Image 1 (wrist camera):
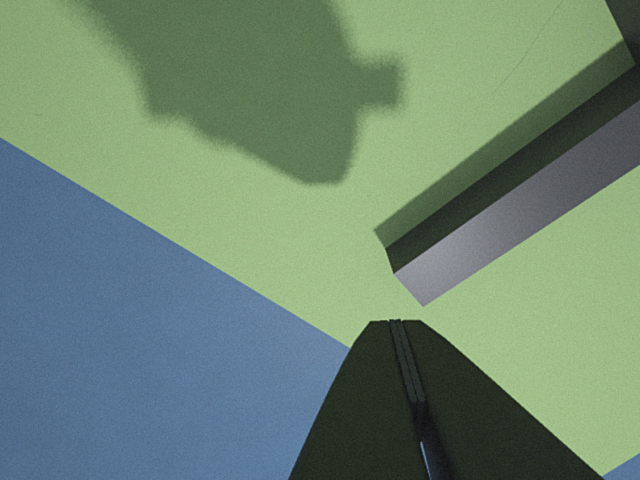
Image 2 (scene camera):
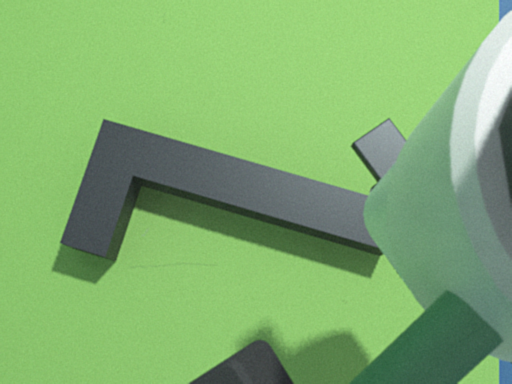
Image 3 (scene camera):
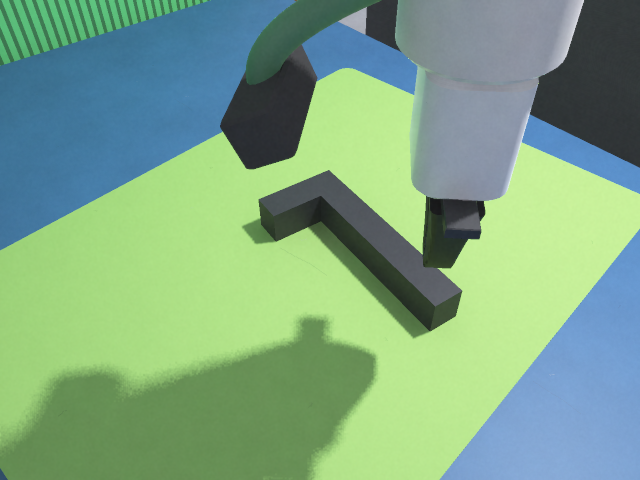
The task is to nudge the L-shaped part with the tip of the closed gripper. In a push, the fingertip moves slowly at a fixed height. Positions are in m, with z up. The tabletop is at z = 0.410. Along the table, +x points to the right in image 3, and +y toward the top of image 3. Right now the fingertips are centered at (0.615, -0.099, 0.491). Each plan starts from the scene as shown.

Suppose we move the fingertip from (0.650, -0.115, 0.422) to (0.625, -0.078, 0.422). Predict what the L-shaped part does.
It slides along with almost no turn.

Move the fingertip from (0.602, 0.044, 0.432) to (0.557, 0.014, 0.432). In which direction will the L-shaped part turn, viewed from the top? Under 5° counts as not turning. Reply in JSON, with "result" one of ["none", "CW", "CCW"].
{"result": "CCW"}

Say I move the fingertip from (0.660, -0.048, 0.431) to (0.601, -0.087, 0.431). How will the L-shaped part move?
It slides, and turns clockwise by about 25° (seen from above).
